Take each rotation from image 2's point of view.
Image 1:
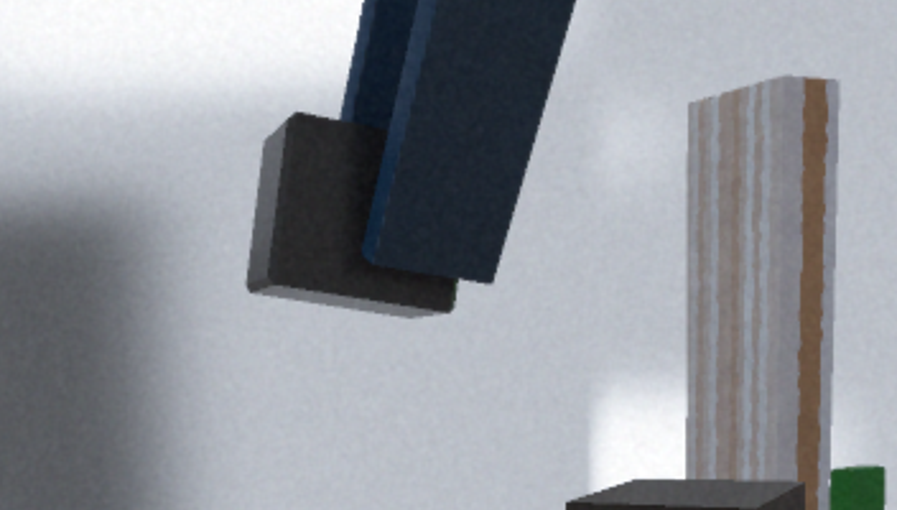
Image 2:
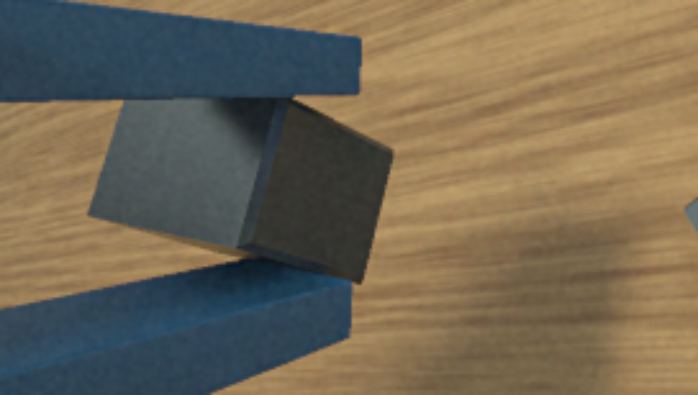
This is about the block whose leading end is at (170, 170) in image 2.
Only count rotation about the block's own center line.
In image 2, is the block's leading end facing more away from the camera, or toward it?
away
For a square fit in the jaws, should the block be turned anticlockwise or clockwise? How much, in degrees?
19.3° anticlockwise
